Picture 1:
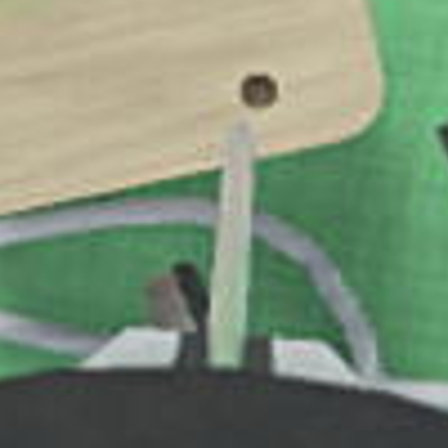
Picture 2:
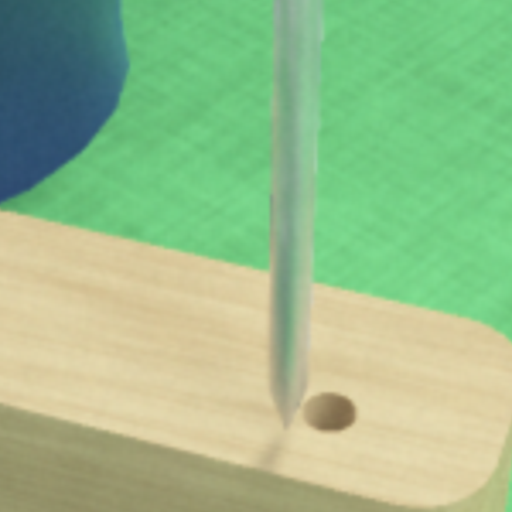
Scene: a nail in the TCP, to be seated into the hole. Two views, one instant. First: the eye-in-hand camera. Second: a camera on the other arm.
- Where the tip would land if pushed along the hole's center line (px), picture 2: (286, 429)
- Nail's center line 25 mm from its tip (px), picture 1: (235, 213)
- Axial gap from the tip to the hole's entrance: 0.02 cm
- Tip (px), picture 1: (242, 120)

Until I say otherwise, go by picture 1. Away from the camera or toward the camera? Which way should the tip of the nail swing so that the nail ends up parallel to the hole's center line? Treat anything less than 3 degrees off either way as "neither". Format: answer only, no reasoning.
neither

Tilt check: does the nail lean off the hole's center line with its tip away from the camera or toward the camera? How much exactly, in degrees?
0 degrees
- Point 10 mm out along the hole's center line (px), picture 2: (334, 312)

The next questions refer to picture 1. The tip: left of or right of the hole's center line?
Left

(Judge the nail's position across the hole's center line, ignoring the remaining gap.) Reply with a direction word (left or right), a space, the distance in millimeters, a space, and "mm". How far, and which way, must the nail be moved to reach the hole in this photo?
right 1.6 mm

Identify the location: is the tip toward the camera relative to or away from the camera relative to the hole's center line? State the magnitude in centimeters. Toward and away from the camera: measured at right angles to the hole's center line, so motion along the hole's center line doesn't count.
0.33 cm away

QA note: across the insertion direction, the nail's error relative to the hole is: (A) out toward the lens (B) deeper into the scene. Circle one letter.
B
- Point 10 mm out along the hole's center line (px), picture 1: (257, 124)
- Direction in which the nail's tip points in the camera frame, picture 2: [-0.02, 0.73, 0.68]
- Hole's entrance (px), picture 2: (329, 412)
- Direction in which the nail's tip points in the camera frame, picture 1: [0.01, -0.23, 0.97]
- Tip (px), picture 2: (286, 427)
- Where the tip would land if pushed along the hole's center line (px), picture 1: (242, 120)
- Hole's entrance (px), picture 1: (258, 91)

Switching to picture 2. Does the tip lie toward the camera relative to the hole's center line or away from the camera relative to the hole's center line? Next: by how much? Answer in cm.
0.19 cm toward

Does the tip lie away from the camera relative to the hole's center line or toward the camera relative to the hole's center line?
Toward
